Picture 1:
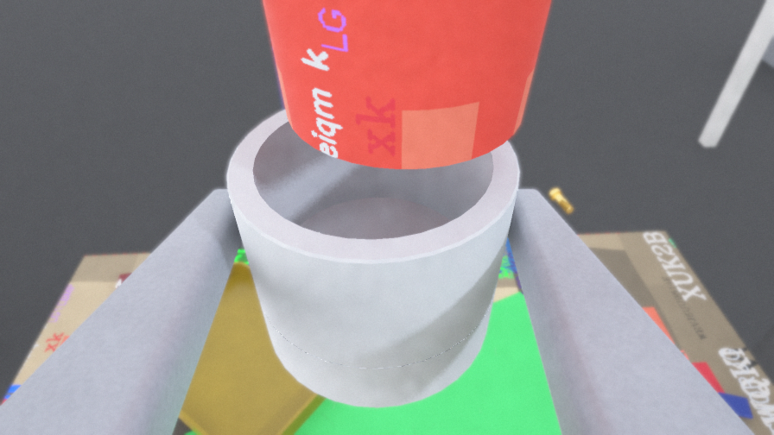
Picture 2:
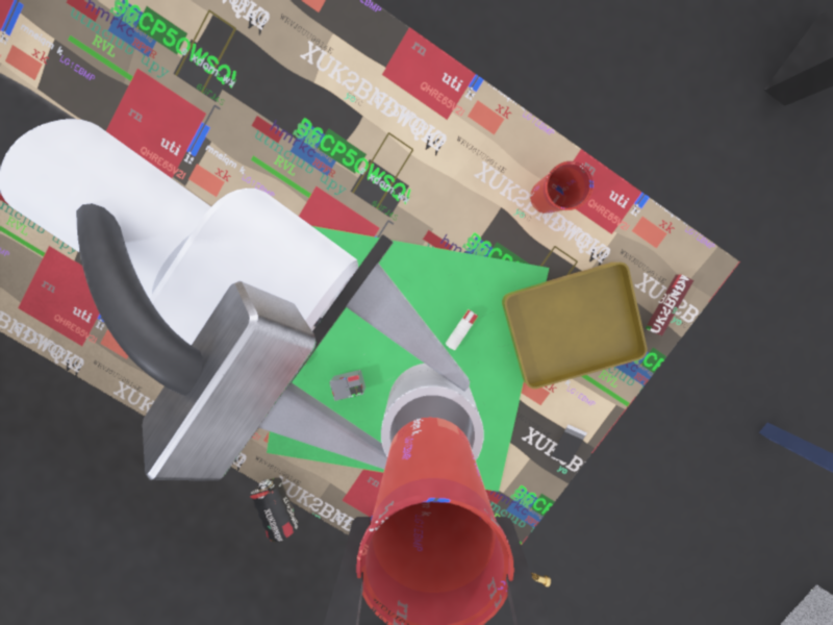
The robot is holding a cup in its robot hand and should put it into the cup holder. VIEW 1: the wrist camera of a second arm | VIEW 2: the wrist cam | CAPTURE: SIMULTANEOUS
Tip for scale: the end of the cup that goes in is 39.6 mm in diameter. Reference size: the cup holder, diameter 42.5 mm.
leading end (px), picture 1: [404, 100]
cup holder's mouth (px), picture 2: [432, 435]
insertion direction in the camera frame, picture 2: [0.02, -0.14, 0.99]
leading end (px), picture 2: [430, 456]
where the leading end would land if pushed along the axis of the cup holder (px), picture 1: [403, 148]
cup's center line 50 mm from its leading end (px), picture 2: [433, 530]
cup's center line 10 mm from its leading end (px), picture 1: [405, 41]
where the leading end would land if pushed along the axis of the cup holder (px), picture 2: [430, 446]
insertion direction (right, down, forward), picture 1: [0.01, 0.74, 0.68]
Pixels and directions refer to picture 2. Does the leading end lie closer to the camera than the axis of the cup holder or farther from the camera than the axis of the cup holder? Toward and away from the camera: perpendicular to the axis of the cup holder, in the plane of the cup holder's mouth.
farther
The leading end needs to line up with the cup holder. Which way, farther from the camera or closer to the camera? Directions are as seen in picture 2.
closer
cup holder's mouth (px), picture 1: [373, 156]
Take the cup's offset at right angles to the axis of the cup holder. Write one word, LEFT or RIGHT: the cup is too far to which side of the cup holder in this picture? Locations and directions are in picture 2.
LEFT
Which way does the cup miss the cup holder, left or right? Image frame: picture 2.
left
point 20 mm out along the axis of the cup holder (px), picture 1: [370, 47]
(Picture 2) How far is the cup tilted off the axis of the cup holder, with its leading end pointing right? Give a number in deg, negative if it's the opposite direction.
0
